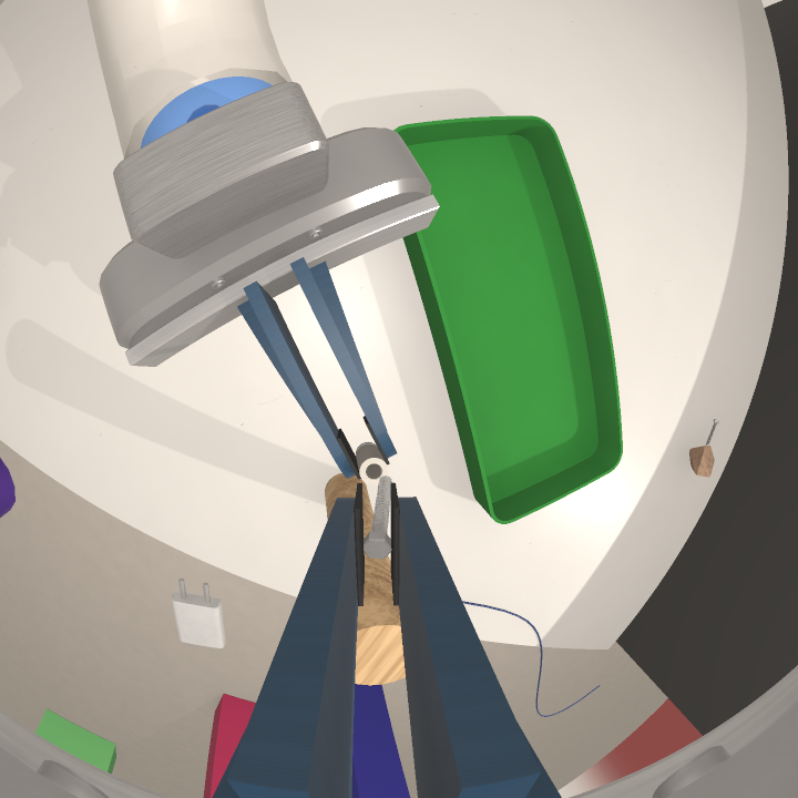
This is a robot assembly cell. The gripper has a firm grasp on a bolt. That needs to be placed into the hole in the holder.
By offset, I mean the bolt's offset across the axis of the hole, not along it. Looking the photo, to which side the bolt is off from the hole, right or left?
Right
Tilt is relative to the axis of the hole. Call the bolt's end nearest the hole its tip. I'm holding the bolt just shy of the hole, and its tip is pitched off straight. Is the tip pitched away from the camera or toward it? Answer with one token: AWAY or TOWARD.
TOWARD
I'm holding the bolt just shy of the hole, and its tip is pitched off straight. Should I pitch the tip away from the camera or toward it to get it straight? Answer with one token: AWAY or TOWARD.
AWAY
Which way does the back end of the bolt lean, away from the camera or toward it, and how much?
Away from the camera, 9 degrees.
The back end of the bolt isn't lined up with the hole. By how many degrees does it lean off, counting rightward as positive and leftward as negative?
-15°
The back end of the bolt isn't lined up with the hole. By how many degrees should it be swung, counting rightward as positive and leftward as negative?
+15°
